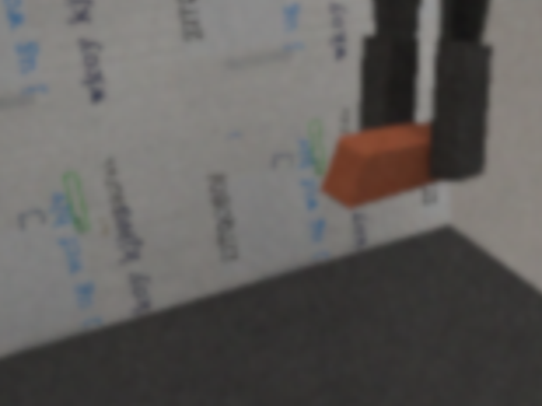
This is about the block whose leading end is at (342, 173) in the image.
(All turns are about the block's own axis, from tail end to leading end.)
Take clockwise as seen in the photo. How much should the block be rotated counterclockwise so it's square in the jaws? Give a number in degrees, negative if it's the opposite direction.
20.4
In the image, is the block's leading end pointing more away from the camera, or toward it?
Toward
